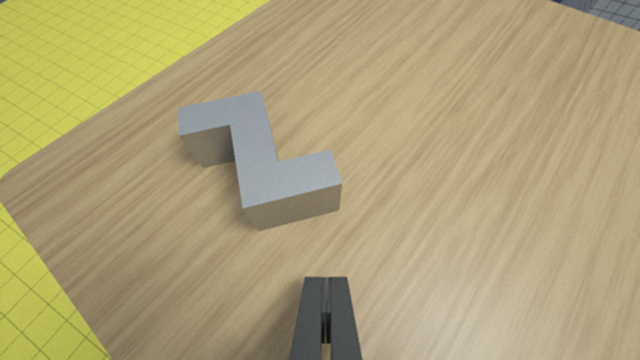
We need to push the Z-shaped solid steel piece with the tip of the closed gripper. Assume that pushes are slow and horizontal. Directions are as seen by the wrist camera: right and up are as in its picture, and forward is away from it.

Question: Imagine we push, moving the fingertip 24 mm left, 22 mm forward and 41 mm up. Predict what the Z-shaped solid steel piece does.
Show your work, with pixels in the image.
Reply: The push goes from (326, 291) to (280, 201).
In the image, it goes mostly up.
The center of mass is at (259, 159). Projected to the push's height, it's at (262, 165).
The push's line passes through the center of mass.
Pushing up, through the center of mass, slides it with almost no turn.
Answer: It slides along with almost no turn.

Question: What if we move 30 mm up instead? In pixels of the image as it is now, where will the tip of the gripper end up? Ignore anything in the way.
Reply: (326, 228)

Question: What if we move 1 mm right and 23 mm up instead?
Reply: (329, 241)
